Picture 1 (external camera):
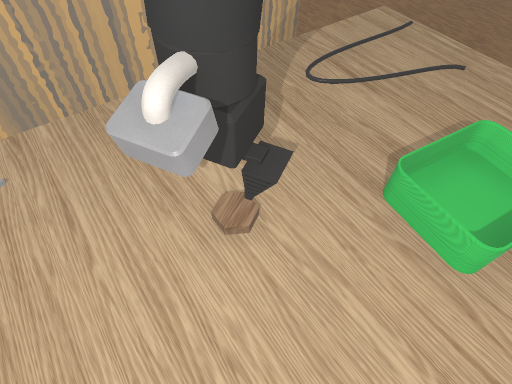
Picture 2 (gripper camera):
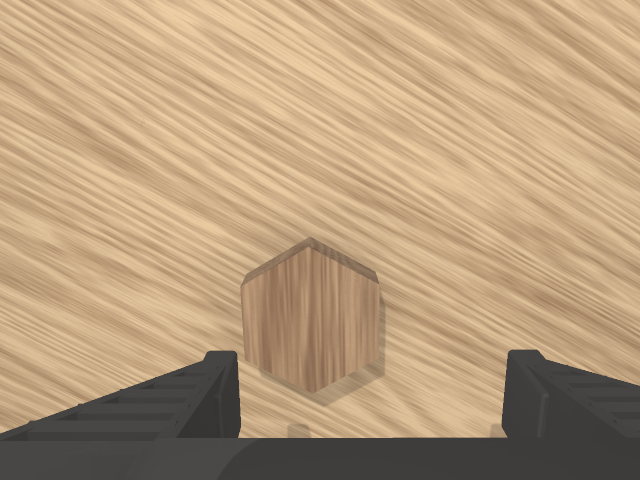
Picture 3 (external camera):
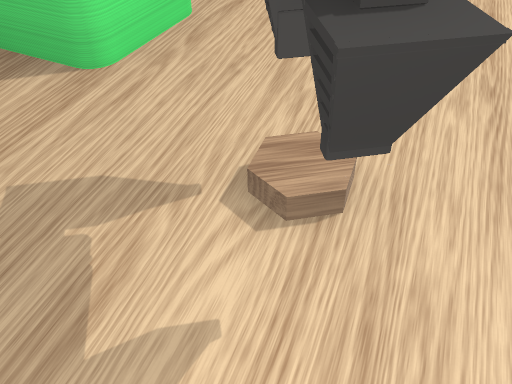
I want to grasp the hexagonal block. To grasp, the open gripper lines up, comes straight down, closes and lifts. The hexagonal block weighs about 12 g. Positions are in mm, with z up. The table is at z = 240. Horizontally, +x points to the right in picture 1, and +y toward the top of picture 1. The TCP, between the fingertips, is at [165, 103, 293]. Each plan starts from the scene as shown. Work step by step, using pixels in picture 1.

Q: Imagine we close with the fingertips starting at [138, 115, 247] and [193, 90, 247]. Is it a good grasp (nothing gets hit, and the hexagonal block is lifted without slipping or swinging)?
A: Open fingertips: [196, 198] and [248, 218]
Their height above the table: 7 mm
Way in: a finger hits the hexagonal block at [253, 209].
Answer: No.

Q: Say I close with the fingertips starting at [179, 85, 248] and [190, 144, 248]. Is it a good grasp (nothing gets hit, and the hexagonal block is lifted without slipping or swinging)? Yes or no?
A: Open fingertips: [234, 222] and [246, 177]
Their height above the table: 8 mm
Way in: a finger hits the hexagonal block at [243, 222].
Answer: No
